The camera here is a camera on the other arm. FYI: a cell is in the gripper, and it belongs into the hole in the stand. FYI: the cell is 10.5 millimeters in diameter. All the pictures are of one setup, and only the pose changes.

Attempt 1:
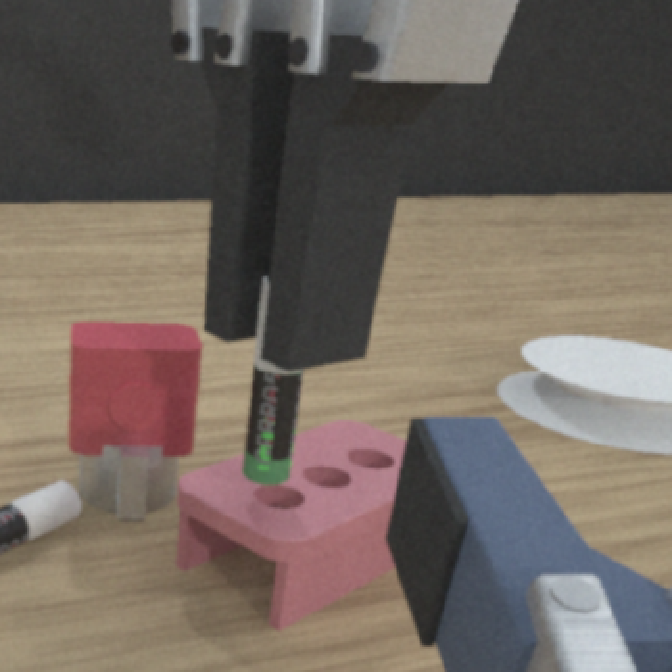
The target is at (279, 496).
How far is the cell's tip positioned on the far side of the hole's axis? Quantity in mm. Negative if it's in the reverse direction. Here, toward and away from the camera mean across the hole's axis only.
-2.1

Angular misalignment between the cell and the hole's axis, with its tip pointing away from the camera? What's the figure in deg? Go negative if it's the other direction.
0
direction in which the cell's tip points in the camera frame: [-0.05, 0.90, 0.43]

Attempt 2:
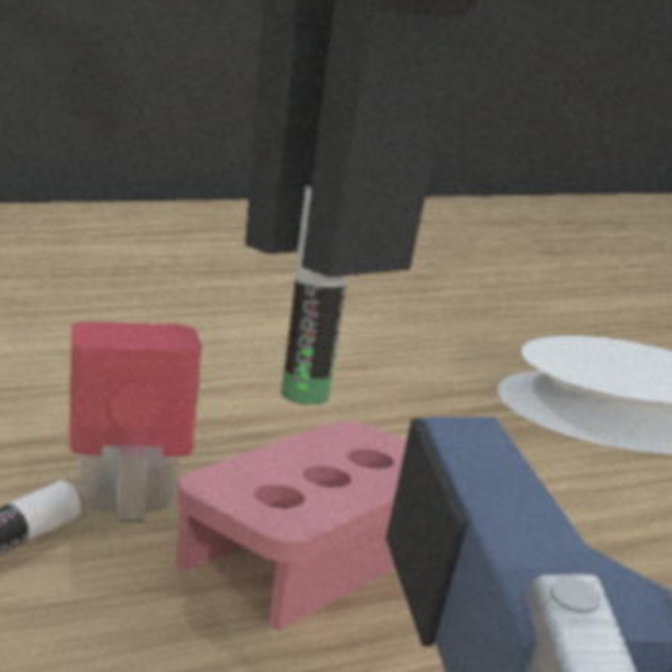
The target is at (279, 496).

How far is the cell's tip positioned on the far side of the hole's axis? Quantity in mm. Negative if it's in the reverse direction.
+2.4

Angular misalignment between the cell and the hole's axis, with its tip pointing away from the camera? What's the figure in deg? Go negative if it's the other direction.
0
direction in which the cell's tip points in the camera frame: [-0.05, 0.90, 0.43]

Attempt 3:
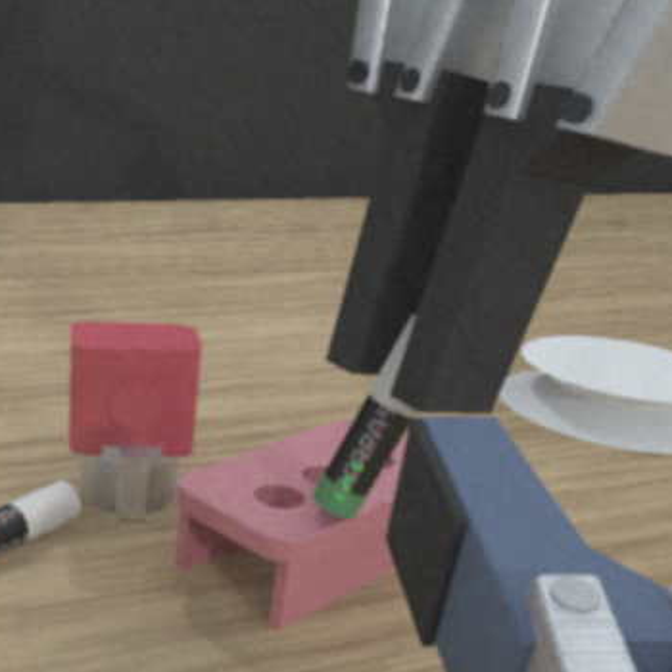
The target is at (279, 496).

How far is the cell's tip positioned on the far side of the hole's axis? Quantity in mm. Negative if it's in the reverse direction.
-4.5

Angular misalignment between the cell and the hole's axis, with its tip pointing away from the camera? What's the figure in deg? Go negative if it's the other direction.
-6
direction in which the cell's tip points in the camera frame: [-0.39, 0.84, 0.37]

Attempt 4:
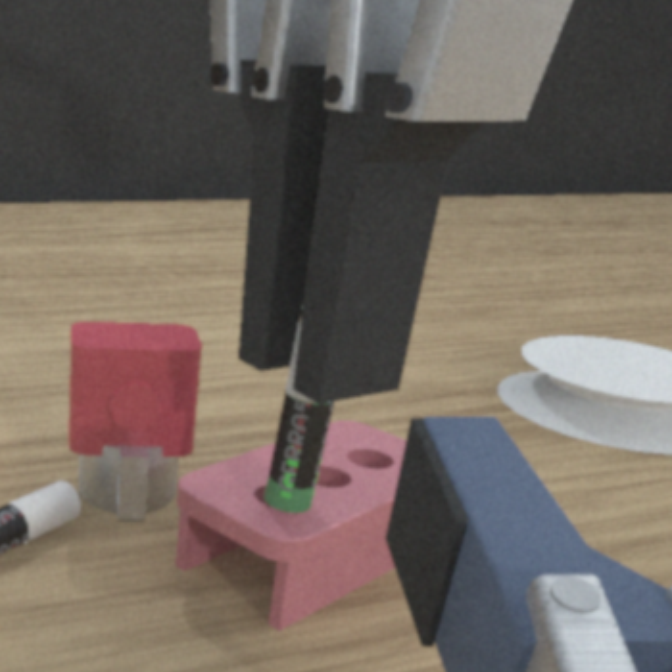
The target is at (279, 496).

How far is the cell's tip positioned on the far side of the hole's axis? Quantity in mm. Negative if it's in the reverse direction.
-3.7

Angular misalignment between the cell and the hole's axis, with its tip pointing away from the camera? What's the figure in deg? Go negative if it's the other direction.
-2
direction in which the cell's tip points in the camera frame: [-0.12, 0.90, 0.41]

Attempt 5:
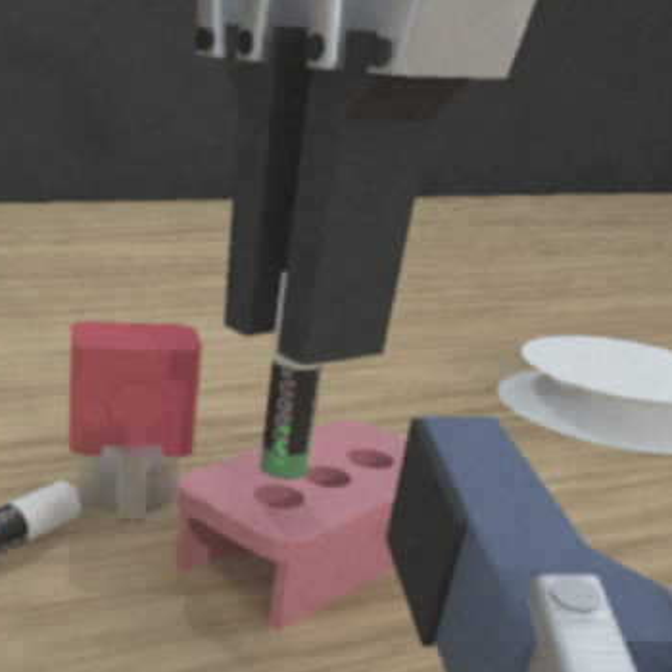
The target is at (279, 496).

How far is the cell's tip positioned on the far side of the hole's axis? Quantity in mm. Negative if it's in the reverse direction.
0.0

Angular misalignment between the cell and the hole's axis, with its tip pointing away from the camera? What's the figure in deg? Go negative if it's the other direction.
0
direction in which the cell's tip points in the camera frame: [-0.05, 0.90, 0.43]

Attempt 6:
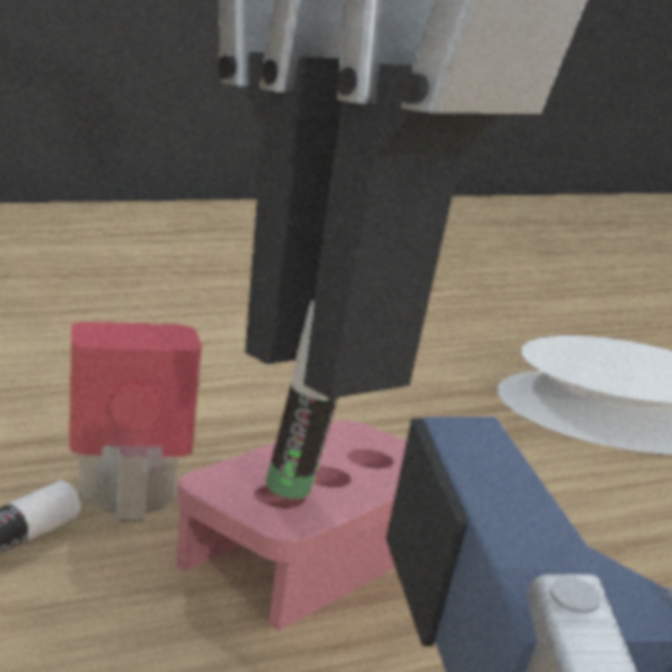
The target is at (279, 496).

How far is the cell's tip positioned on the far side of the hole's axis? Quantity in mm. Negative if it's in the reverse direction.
+1.4

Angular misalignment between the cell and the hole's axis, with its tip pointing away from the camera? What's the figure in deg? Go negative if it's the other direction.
+7
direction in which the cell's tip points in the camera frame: [-0.13, 0.83, 0.55]

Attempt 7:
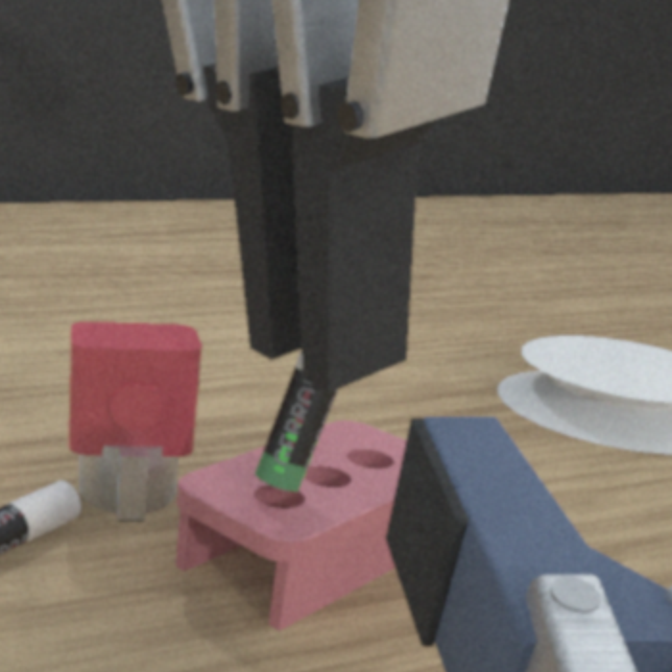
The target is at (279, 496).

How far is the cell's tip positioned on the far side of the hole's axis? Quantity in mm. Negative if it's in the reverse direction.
-0.9

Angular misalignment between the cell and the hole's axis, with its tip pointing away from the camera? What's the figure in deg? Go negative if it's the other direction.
-14
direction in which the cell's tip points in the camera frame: [-0.31, 0.92, 0.24]
